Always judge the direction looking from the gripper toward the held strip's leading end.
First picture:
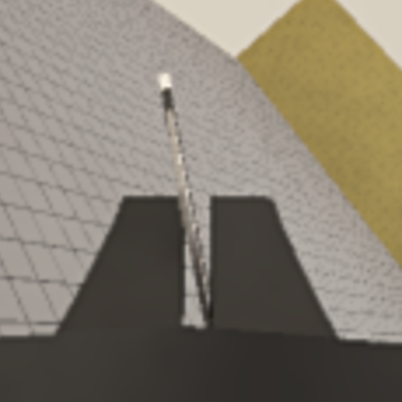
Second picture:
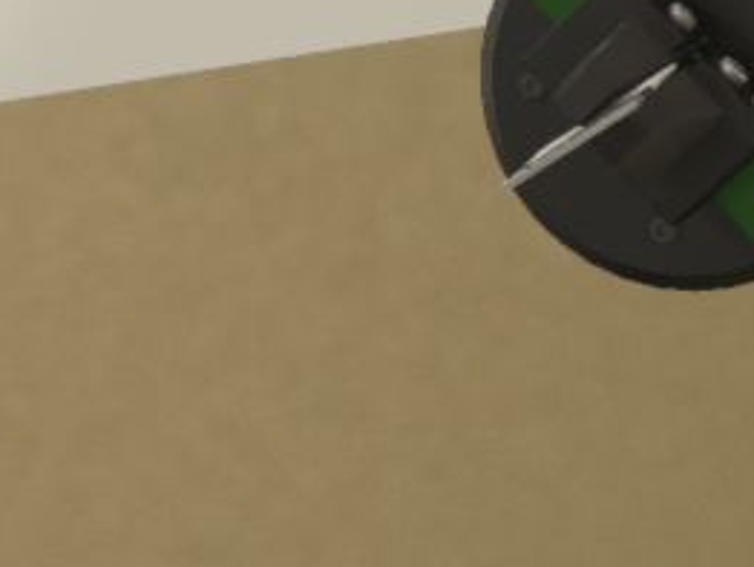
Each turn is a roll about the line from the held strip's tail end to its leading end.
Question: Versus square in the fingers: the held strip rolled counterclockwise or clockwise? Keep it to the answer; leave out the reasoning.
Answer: Counterclockwise
